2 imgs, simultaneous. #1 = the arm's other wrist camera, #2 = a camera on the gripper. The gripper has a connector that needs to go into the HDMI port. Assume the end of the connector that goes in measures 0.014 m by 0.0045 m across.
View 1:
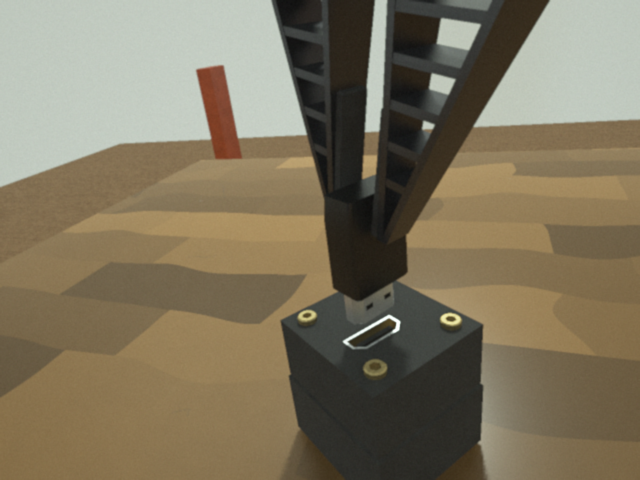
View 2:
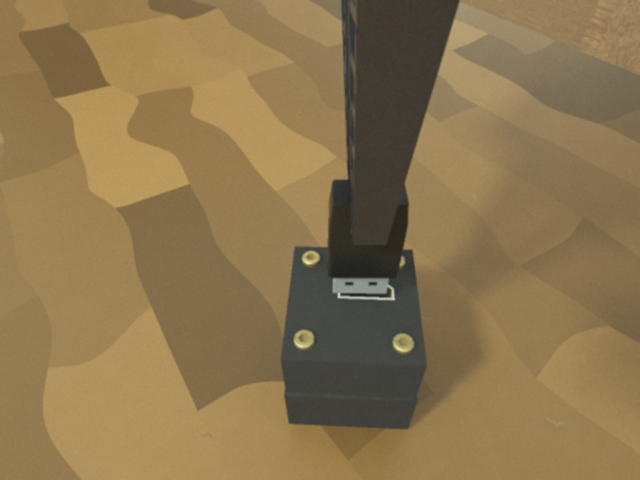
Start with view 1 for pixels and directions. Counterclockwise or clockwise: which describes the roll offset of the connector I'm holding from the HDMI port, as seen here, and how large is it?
Counterclockwise, 3.0°.
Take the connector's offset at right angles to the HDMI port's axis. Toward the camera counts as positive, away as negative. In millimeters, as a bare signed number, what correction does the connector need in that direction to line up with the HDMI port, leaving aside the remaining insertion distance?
3.2
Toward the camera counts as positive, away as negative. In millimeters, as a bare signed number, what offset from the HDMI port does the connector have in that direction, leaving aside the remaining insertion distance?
-3.2
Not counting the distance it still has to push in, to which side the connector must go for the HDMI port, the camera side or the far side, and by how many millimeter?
To the camera side, 3.2 mm.
